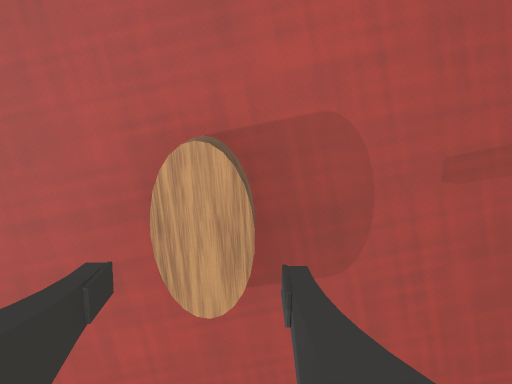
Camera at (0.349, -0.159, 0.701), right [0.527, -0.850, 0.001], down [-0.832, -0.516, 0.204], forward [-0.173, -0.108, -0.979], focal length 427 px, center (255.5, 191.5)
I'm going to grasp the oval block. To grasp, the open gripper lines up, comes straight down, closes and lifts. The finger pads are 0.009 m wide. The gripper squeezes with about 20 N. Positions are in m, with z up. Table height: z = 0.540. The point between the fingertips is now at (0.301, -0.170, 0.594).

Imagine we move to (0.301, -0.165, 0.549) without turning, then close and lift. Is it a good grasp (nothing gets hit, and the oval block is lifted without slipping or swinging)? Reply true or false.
true

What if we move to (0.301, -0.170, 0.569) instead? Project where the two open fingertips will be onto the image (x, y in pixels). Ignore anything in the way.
(138, 246) and (276, 248)

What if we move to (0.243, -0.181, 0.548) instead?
(106, 360) and (219, 362)

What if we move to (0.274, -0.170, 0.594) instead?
(67, 355) and (228, 358)

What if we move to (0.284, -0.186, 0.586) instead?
(145, 339) and (296, 342)

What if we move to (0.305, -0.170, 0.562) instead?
(148, 232) and (281, 234)

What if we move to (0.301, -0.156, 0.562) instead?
(109, 219) and (242, 222)

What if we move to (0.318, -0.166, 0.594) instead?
(130, 217) and (303, 220)
